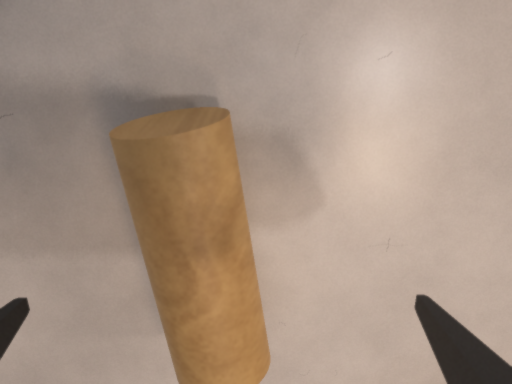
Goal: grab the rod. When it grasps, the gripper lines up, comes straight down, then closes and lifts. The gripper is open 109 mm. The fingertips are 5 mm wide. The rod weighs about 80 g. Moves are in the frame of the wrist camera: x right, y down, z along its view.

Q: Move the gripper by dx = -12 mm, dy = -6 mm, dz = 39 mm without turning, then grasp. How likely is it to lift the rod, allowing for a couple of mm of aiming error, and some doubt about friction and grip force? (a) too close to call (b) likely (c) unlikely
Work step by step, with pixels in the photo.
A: Open fingertips: [52, 260] and [345, 258]
Their height above the table: 24 mm
Way in: clear.
The fingers overlap it by 17 mm from their tips.
Width at the pads: 40 mm
Once gripped, the pads press on it about 15° from head-on.
Weight: about 80 g
Center of mass: [200, 256], 2 mm horizontally from the middle of where it's gripped
The pads can hold that.
Answer: b

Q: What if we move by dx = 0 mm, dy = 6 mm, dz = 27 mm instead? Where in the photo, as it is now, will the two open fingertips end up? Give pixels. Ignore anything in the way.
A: [70, 300] and [385, 298]

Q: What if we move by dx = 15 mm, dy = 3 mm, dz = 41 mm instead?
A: [124, 282] and [414, 281]
